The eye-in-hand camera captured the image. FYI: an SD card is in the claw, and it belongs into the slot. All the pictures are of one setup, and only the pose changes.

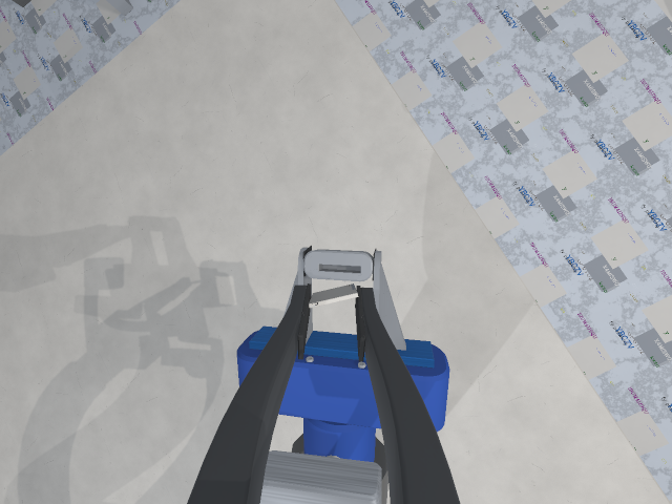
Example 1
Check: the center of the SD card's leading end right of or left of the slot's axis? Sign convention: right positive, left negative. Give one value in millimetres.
-0.9
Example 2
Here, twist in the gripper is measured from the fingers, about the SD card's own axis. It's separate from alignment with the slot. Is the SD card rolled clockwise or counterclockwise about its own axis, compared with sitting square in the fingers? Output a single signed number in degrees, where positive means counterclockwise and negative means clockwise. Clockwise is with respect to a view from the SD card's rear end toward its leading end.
15.3
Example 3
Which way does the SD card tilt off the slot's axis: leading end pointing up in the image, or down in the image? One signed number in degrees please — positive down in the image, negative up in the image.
0.5
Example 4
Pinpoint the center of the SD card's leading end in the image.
(333, 290)
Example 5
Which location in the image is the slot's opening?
(339, 268)

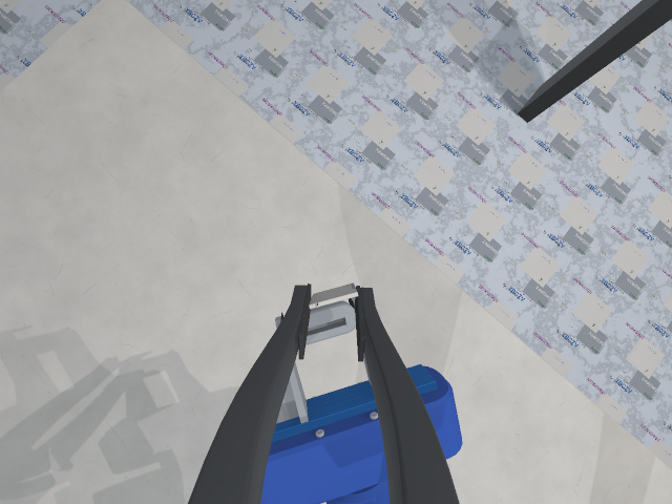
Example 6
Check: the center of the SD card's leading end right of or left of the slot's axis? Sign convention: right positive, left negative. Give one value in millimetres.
5.0
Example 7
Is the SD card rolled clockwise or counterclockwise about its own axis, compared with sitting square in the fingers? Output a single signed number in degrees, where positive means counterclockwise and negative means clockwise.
17.4
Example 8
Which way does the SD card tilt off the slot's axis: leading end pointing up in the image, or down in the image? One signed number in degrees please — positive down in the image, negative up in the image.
-4.8
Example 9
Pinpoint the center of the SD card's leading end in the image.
(333, 290)
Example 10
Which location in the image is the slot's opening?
(324, 327)

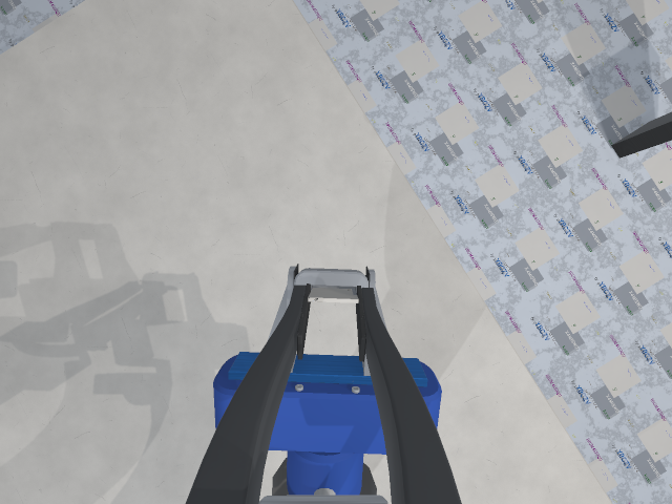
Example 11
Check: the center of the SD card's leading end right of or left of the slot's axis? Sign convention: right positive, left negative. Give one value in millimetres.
0.0
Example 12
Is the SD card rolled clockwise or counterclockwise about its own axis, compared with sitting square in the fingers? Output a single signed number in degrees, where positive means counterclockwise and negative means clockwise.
0.0
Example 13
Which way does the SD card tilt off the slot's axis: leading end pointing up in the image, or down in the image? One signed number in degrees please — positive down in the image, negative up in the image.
0.0
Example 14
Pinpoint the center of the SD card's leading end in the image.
(333, 290)
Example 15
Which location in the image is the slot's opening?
(333, 289)

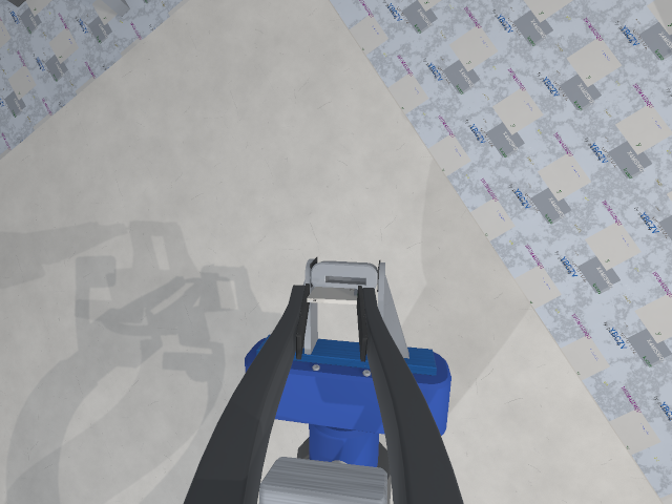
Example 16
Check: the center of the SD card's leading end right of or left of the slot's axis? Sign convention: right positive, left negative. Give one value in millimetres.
-2.2
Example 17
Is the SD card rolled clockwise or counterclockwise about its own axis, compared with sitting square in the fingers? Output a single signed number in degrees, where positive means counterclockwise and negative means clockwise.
0.2
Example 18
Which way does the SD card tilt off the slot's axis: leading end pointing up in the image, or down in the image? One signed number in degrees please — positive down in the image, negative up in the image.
-1.0
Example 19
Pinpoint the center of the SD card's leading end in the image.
(336, 289)
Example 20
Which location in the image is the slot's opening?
(345, 280)

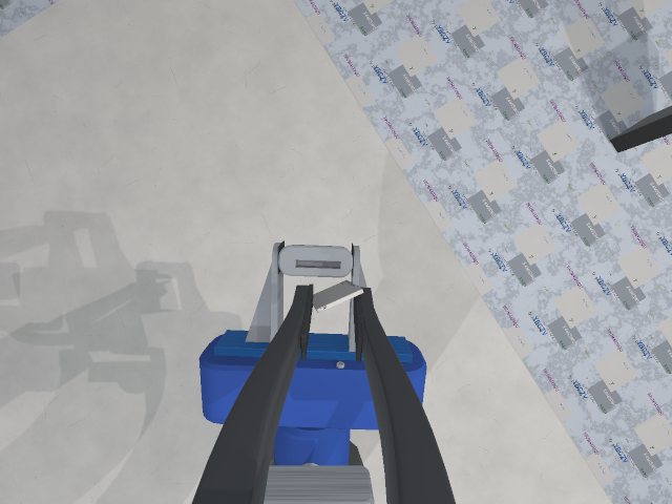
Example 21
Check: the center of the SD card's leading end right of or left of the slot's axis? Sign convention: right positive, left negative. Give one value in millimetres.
6.1
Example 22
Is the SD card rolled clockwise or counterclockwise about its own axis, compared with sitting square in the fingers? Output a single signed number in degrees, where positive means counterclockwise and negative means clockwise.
24.0
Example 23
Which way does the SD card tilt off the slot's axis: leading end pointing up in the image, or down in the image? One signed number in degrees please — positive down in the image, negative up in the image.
-0.5
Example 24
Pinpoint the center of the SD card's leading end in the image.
(328, 289)
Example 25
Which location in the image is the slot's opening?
(317, 264)

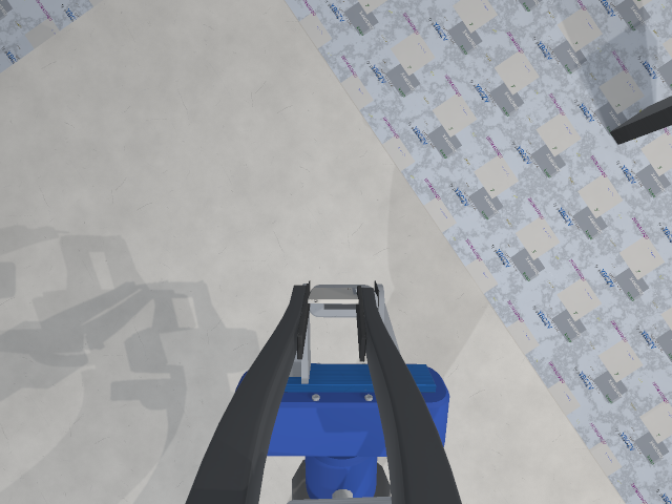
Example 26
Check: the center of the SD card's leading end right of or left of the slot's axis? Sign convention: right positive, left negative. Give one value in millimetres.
-6.9
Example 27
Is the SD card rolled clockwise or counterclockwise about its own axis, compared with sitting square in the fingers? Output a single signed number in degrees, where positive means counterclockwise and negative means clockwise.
2.1
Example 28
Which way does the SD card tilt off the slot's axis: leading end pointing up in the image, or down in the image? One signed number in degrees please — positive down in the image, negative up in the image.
-0.3
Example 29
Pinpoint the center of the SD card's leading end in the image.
(333, 289)
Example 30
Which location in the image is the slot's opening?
(345, 305)

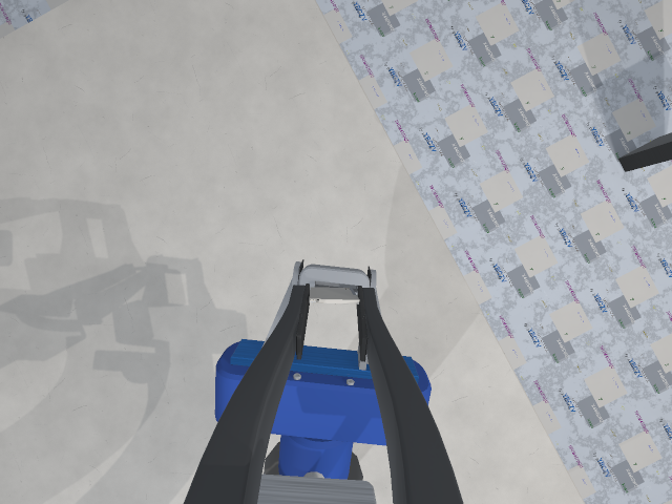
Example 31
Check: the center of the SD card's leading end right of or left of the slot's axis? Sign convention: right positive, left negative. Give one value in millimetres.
-2.8
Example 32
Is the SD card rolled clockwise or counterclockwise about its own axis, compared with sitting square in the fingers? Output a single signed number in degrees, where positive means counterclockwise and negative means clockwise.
0.0
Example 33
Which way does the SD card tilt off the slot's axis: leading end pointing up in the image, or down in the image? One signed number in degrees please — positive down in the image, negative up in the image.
-0.5
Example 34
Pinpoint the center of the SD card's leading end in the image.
(331, 289)
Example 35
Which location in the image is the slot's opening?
(336, 286)

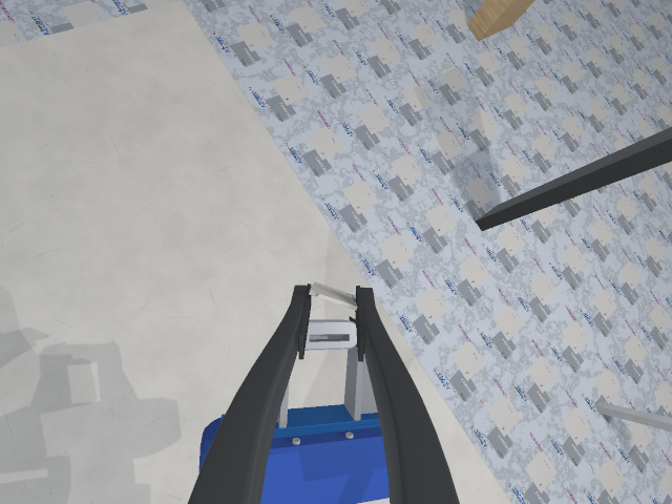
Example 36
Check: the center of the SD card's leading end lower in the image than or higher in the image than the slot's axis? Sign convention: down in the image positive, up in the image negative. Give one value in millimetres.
-28.3
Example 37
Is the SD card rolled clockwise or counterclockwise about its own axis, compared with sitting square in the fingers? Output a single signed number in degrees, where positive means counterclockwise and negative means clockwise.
-16.8
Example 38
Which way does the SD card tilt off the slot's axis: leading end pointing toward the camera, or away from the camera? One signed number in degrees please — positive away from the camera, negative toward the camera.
15.4
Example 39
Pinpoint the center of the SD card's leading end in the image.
(333, 290)
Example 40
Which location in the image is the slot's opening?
(329, 337)
